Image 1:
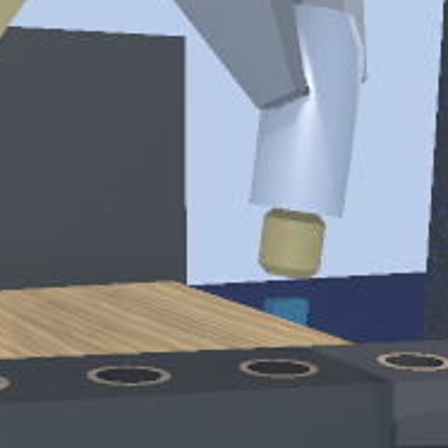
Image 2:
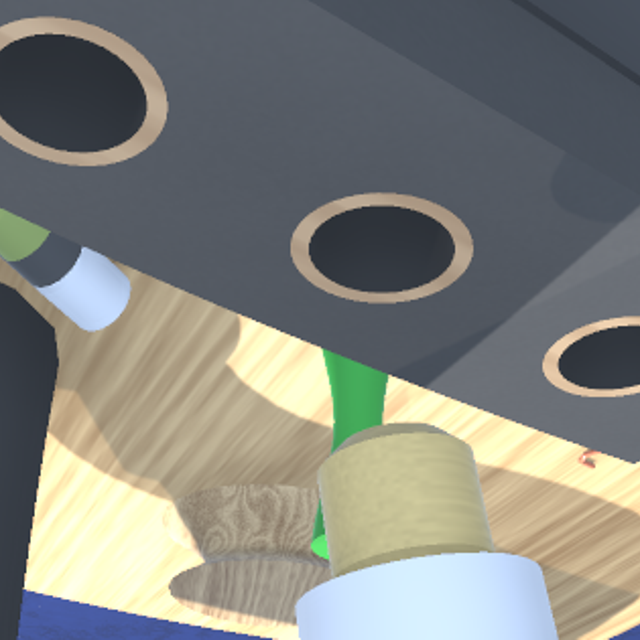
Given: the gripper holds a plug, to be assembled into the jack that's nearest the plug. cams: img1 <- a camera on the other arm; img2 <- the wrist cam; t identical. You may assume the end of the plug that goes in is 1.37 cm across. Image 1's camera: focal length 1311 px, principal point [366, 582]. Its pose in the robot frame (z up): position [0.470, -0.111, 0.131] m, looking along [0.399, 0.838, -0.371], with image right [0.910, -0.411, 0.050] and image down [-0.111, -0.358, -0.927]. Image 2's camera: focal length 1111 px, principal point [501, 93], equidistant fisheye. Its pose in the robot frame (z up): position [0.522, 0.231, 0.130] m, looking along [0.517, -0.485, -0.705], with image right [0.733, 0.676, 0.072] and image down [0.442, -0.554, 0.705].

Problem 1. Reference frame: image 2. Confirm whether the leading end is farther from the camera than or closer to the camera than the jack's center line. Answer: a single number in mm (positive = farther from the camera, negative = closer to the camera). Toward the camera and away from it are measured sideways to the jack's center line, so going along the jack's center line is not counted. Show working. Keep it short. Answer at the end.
Image 2: leading end at [392, 446], jack at [381, 251]
Image 1: leading end at [287, 275], jack at [278, 368]
Let g be the gap along the axis, d the offset away from image 2's camera, and s the offset to the right in image 2
s ≈ 0.7 mm
In image 2 it looks 17.2 mm out along the axis: 0.8 g + 0.6 d = 17.2
In image 1 it looks 1.5 mm across the axis (right is positive): 0.86 d + 0.51 s = 1.5
Solving: g = 20.5 mm, d = 1.3 mm
=> 1.3
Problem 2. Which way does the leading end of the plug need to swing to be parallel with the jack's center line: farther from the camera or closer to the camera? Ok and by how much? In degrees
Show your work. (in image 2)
Leading end at [392, 446]
10 mm back along its center line: [411, 551]
If it were straight, that would be at [394, 550]
The difference has a component of 1.8 px farther from the camera
At about 4.28 px/mm, that's 1.8 / 4.28 = 0.4 mm
Its tail end leans asin(0.4 / 10) = 2° that way, so its leading end points closer to the camera
=> farther, 2°
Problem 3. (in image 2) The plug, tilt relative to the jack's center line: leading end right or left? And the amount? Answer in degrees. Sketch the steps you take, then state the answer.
Leading end at [392, 446]
10 mm back along its center line: [411, 551]
If it were straight, that would be at [394, 550]
The difference has a component of 16.2 px right
At about 12.06 px/mm, that's 16.2 / 12.06 = 1.3 mm
Its tail end leans asin(1.3 / 10) = 7° that way, so its leading end points left
=> left, 7°
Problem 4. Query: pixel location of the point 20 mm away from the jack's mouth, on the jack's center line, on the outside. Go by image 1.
[280, 278]
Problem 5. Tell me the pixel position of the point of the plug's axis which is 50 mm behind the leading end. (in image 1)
[319, 33]
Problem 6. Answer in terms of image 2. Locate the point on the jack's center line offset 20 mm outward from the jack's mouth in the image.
[383, 433]
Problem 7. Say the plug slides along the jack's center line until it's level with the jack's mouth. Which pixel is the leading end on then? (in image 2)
[389, 259]
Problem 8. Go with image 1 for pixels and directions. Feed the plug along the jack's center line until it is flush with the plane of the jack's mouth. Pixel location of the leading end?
[285, 368]
